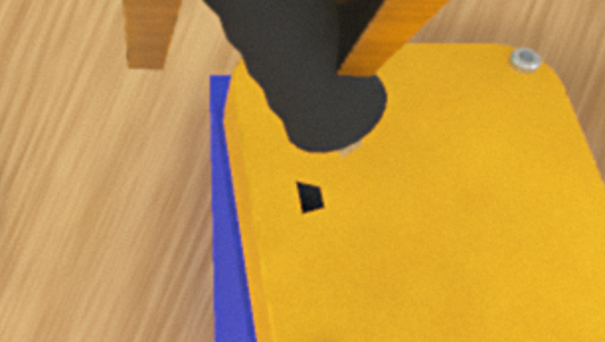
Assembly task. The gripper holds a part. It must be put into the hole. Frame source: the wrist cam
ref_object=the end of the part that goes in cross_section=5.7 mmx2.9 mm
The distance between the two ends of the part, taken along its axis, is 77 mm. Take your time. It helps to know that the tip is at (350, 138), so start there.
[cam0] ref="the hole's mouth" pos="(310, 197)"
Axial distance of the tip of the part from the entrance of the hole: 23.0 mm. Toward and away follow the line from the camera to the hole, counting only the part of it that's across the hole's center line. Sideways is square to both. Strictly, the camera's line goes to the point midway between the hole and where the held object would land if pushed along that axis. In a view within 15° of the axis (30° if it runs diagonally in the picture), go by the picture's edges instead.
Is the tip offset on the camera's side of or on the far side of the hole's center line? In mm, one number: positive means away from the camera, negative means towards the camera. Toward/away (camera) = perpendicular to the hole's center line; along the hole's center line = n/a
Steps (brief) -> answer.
Tip at (350, 138), hole at (310, 197)
Gap along the axis ≈ 23.0 mm
Pushed straight in, it lands at (313, 245)
Its miss has a component of 45.3 px towards the camera
Scale that way ≈ 5.0 px/mm
Offset = 45.3 / 5.0 = 9.1 mm
Answer: -9.1
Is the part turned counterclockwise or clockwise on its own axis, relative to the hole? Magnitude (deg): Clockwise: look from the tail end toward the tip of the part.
3° clockwise
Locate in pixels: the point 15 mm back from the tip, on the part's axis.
(309, 65)
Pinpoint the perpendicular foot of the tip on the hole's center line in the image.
(345, 88)
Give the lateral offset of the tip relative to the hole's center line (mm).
9.4
